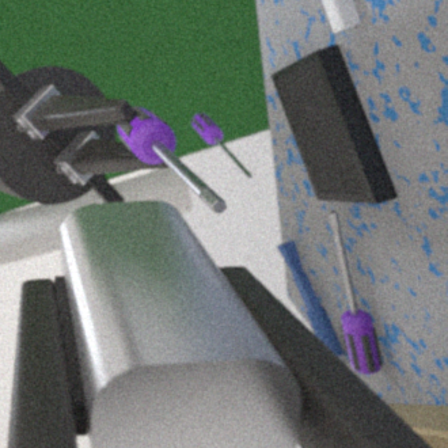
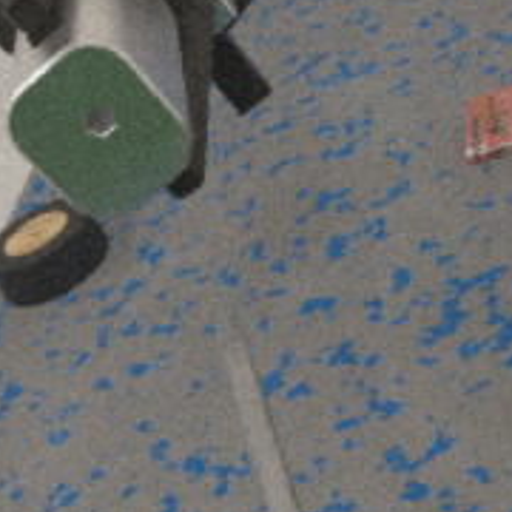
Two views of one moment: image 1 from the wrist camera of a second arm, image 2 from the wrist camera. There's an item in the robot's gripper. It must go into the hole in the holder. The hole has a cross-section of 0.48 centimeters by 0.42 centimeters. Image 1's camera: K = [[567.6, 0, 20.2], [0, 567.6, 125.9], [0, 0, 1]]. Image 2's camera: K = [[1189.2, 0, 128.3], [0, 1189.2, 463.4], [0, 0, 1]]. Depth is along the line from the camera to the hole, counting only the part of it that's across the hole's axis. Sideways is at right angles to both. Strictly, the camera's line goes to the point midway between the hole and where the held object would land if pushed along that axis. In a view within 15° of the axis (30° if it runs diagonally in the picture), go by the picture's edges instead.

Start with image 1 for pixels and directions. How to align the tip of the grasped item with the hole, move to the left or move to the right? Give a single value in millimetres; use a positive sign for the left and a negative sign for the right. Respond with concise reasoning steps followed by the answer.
Tip at (219,207), hole at (114,256)
Gap along the axis ≈ 20.1 mm
Pushed straight in, it lands at (252,244)
Its miss has a component of 123.9 px to the right
Scale that way ≈ 4.61 px/mm
Offset = 123.9 / 4.61 = 26.9 mm
Answer: 26.9
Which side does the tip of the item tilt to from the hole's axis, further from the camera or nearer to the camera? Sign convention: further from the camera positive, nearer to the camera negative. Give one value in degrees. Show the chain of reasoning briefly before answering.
Tip at (219,207)
50 mm back along its center line: (169,157)
If it were straight, that would be at (167,146)
The difference has a component of 10.2 px further from the camera
At about 2.74 px/mm, that's 10.2 / 2.74 = 3.7 mm
Its tail end leans asin(3.7 / 50) = 4° that way, so its tip points nearer to the camera
Answer: -4
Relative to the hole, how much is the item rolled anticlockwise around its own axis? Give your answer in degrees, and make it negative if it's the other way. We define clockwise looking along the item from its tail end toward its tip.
-15
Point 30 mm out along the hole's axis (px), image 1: (95,202)
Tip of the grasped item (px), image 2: (226,319)
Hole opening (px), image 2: (99,121)
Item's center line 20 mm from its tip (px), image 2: (248,391)
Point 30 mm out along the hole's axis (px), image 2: (99,214)
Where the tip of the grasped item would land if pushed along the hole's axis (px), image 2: (216,253)
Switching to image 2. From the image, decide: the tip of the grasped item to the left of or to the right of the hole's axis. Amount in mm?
16.8 mm right
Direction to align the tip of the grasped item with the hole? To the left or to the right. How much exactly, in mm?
16.8 mm left
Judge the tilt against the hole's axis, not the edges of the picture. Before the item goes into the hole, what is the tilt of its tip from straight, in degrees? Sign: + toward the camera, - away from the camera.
-2°
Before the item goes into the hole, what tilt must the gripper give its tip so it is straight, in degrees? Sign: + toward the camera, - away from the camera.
+2°
